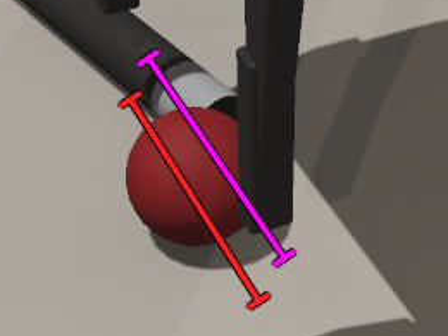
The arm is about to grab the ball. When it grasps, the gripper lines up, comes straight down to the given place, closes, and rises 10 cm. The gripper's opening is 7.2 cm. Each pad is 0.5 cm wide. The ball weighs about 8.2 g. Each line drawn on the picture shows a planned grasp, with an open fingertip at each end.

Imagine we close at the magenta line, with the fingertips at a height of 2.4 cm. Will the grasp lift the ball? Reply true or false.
false
